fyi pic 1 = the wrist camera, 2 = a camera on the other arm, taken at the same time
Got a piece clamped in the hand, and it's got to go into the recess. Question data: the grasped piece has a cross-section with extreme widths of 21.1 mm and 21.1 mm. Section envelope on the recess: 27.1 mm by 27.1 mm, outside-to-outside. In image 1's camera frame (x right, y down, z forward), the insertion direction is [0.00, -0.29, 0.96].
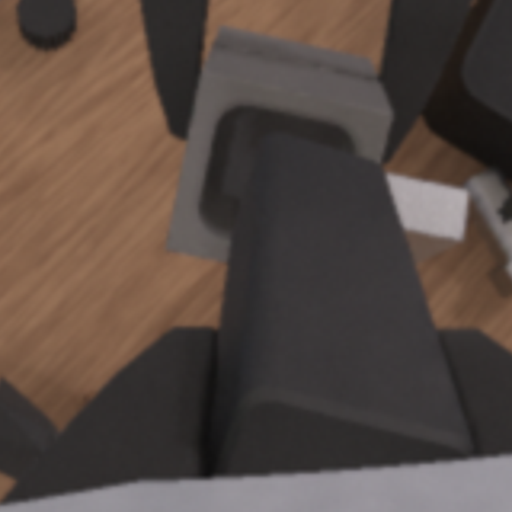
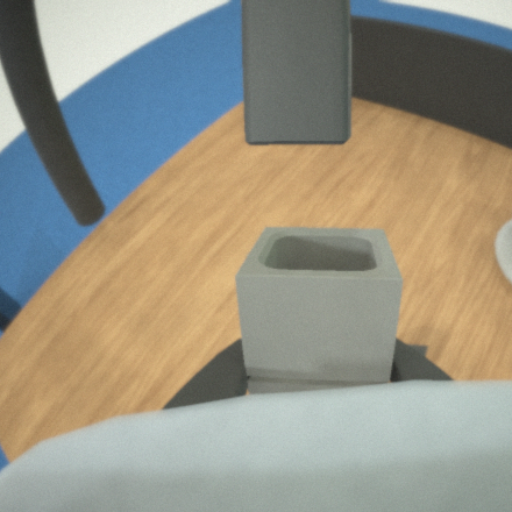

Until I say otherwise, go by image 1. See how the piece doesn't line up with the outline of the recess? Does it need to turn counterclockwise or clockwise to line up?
counterclockwise
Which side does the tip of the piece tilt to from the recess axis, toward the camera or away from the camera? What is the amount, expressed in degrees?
away, 1 deg
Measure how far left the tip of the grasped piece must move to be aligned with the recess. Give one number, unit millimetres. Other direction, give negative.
5.5
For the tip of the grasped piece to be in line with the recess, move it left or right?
left
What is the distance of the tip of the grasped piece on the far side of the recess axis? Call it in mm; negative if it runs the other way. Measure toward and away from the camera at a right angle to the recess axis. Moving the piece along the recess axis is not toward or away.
-5.2
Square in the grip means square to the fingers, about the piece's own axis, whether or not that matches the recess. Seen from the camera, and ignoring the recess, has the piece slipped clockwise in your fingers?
Yes
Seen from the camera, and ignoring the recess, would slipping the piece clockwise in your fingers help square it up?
No
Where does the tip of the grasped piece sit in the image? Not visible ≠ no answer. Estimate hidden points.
(307, 205)
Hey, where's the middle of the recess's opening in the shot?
(276, 184)
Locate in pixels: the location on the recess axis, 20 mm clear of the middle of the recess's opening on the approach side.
(275, 220)
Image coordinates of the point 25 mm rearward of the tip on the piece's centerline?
(311, 262)
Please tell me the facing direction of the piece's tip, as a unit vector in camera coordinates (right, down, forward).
[0.00, -0.28, 0.96]
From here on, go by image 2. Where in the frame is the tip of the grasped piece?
(302, 141)
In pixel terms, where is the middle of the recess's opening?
(321, 247)
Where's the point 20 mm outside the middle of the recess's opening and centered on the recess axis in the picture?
(321, 169)
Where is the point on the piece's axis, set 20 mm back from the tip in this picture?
(300, 53)
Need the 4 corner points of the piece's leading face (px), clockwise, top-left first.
(246, 145), (270, 139), (348, 139), (343, 145)
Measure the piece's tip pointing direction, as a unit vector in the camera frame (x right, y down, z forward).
[0.02, 0.90, 0.43]
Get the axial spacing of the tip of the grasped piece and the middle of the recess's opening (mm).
27.3 mm
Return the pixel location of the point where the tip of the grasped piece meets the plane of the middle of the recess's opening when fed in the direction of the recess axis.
(303, 255)
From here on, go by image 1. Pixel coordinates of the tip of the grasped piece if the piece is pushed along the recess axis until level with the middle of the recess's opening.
(305, 157)
